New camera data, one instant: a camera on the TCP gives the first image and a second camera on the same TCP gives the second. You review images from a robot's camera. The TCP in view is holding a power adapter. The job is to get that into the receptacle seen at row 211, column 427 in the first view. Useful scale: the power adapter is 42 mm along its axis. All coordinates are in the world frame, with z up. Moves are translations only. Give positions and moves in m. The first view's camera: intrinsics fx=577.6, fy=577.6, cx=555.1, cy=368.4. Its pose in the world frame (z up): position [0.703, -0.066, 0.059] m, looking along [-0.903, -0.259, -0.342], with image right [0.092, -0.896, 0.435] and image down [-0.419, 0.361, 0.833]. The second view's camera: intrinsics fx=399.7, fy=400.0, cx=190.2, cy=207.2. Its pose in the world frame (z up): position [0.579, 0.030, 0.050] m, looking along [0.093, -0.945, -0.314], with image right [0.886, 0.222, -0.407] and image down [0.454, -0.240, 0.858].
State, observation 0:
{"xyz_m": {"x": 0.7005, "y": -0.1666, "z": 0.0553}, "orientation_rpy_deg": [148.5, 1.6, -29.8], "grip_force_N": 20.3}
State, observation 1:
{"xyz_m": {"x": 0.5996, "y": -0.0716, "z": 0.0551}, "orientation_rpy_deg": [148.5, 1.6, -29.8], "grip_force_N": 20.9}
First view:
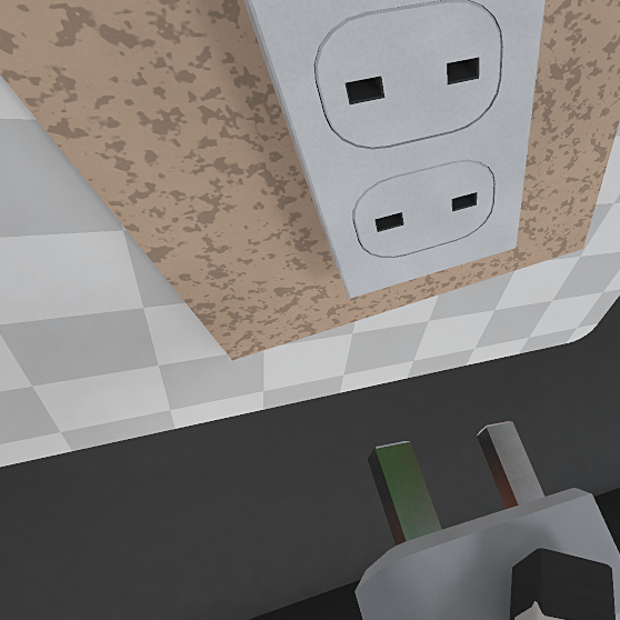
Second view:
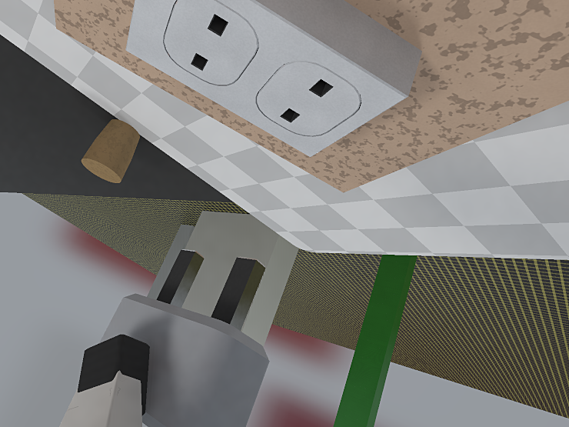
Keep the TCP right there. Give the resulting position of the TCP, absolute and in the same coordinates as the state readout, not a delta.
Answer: {"x": 0.5996, "y": -0.0716, "z": 0.0551}

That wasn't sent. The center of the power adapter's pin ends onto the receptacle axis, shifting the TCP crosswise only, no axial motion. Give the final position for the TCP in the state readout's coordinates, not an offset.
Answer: {"x": 0.5693, "y": -0.0928, "z": 0.0551}
